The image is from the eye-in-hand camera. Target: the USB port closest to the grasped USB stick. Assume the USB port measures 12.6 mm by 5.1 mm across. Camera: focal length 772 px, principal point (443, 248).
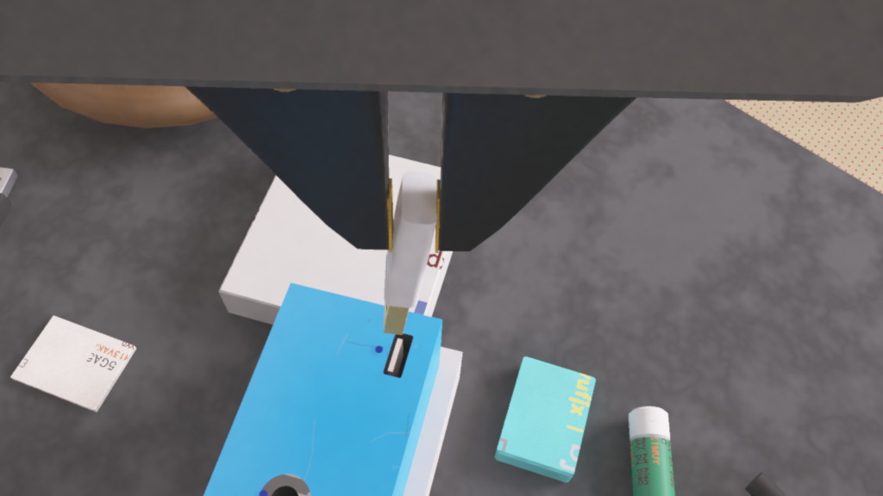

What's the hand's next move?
Swing the grasped USB stick's top 10 deg left and 10 deg towards the camera, pivoting on its tip. Turn it 14 deg clockwise, as seen from its top. Move the grasped USB stick 0.6 mm right and 1.9 mm away from the camera. Then slide it straight in.
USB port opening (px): (398, 354)
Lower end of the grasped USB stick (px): (393, 313)
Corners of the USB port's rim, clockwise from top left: (395, 331), (414, 335), (401, 378), (382, 373)
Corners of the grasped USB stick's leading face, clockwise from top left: (385, 292), (403, 294), (402, 335), (383, 333)
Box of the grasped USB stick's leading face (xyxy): [383, 292, 403, 335]
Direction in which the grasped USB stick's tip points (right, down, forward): [-0.18, 0.66, 0.73]
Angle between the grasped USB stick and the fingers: 9 deg
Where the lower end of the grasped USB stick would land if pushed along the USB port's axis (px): (396, 361)
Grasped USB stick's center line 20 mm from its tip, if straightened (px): (391, 272)
